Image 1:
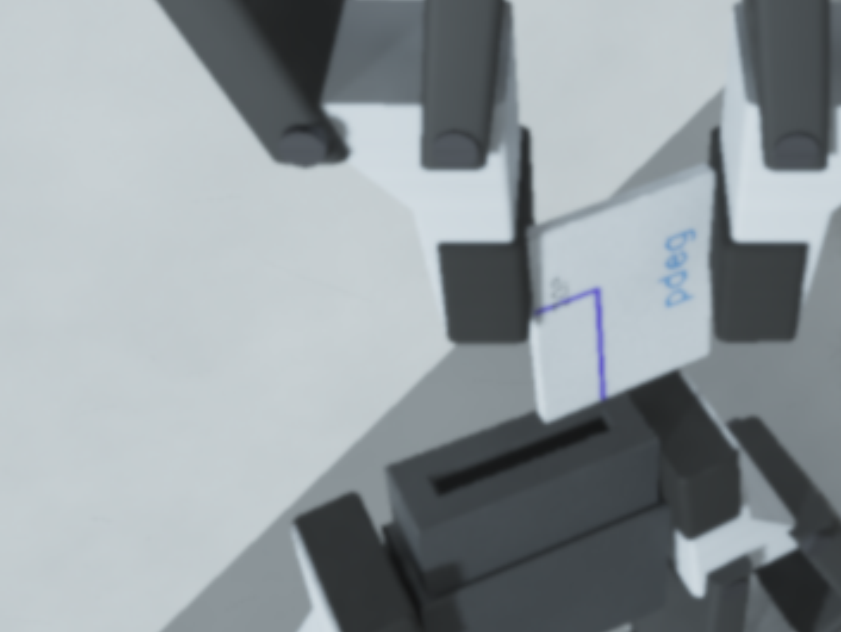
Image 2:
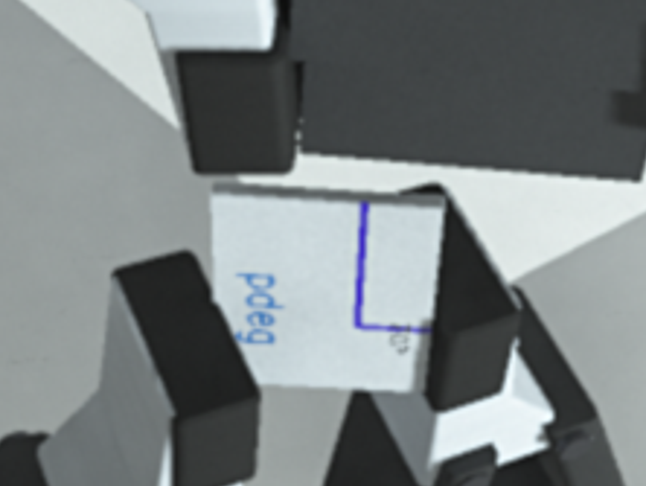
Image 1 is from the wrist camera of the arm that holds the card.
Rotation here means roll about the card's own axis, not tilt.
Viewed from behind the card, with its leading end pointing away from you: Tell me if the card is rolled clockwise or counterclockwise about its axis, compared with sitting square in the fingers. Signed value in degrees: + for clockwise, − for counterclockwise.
-26.9
